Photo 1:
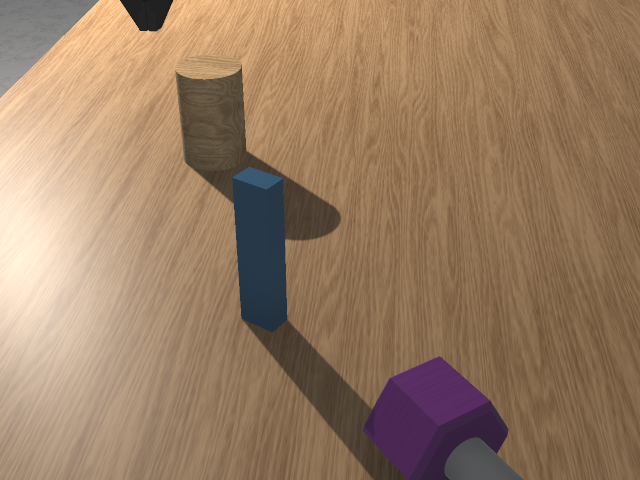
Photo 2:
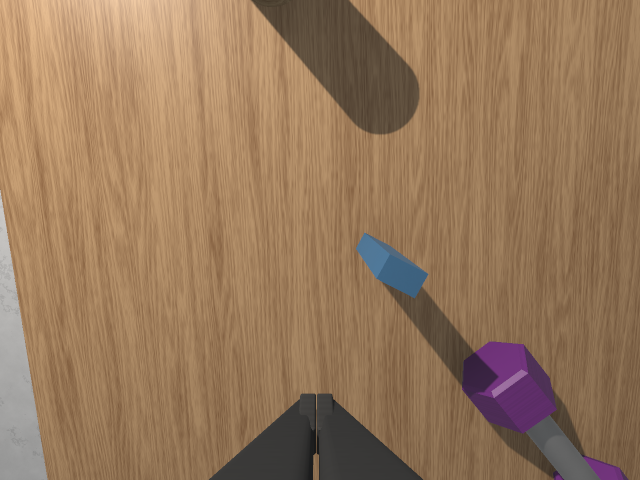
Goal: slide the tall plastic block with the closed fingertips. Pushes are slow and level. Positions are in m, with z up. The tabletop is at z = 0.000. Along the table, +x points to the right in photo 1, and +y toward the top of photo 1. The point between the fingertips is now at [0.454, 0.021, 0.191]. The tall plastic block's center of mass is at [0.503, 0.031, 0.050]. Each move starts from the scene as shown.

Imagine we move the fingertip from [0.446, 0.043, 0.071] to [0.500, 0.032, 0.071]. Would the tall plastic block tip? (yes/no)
yes

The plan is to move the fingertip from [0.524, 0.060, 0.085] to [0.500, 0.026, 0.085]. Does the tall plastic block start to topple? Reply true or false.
true
